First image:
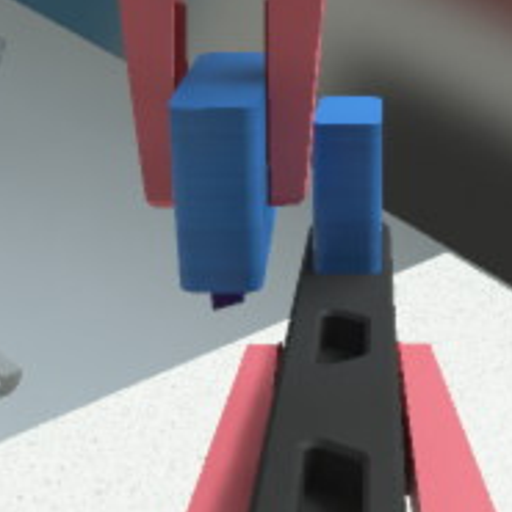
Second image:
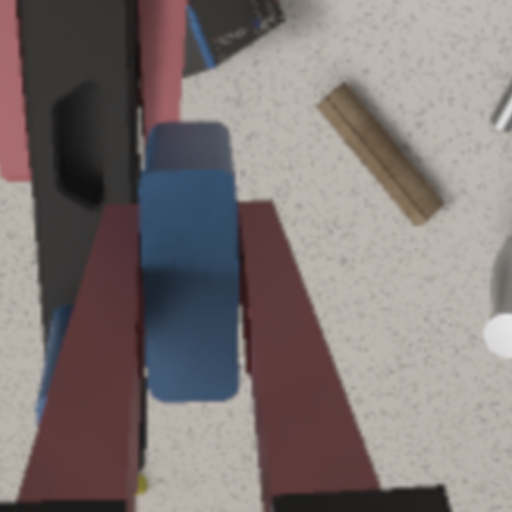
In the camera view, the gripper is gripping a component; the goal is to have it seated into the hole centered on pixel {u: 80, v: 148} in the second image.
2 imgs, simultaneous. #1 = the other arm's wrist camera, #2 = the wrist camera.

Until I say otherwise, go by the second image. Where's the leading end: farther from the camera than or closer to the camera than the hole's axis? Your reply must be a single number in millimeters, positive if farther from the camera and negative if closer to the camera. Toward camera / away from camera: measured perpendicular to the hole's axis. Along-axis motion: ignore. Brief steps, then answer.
The second image: leading end at [192, 211], hole at [80, 148]
The first image: leading end at [233, 284], hole at [342, 334]
Let g be the gap along the axis, d the offset away from the second image's camera, and s the offset to the right in the second image
s ≈ 19.1 mm
In the second image it looks 5.9 mm out along the axis: 0.38 g + 0.92 d - 0.13 s = 5.9
In the first image it looks 8.3 mm out along the axis: 0.93 g + 0.38 d + 0.05 s = 8.3
Solving: g = 5.0 mm, d = 7.0 mm
Answer: 7.0

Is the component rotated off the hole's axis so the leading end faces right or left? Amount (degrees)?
right, 2°

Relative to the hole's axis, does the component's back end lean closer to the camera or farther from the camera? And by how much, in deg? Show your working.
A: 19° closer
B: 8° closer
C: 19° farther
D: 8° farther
If it were straight, the component would be seen about 25° from end-on
It's seen about 17° from end-on
Its back end leans 25 - 17 = 8° closer to the camera, so its leading end points farther from the camera
Answer: B

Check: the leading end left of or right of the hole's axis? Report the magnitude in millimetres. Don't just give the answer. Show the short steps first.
Leading end at [192, 211], hole at [80, 148]
Gap along the axis ≈ 5.0 mm
Pushed straight in, it lands at [191, 198]
Its miss has a component of 116.1 px right
Scale that way ≈ 6.1 px/mm
Offset = 116.1 / 6.1 = 19.0 mm
Answer: right, 19.0 mm

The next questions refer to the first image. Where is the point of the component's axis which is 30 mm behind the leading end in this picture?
[226, 109]

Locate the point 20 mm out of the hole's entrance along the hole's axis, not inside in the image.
[341, 211]

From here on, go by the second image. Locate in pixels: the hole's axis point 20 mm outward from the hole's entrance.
[68, 198]

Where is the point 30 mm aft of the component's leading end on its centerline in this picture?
[191, 277]

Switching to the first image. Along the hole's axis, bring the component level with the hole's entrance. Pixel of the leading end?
[234, 312]

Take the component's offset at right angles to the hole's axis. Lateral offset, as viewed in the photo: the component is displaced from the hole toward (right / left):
Left
